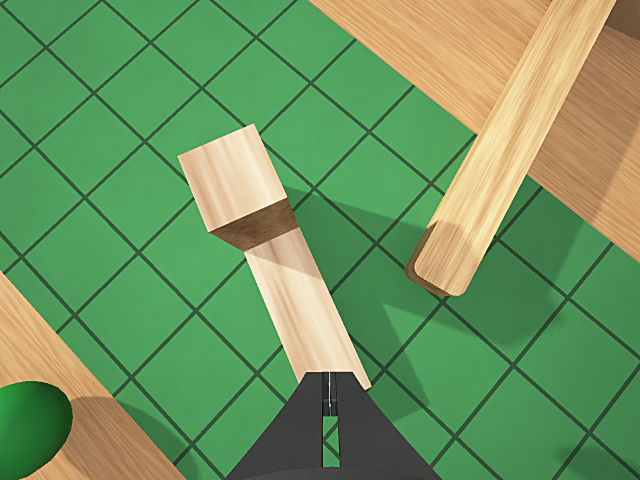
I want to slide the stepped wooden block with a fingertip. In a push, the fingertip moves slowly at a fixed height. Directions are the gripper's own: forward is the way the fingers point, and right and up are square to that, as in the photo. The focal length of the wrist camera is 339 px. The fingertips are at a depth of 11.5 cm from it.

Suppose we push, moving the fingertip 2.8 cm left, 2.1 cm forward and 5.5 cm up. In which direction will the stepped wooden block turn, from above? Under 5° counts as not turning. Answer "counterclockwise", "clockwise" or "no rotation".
no rotation

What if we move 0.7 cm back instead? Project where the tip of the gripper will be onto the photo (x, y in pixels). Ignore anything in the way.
(329, 391)

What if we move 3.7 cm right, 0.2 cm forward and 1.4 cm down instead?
(436, 410)

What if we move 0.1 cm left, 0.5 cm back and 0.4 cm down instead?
(327, 397)

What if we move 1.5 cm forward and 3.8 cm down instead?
(330, 441)

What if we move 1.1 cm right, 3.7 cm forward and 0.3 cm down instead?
(352, 334)

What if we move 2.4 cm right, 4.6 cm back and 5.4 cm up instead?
(465, 252)

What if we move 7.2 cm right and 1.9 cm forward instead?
(513, 347)
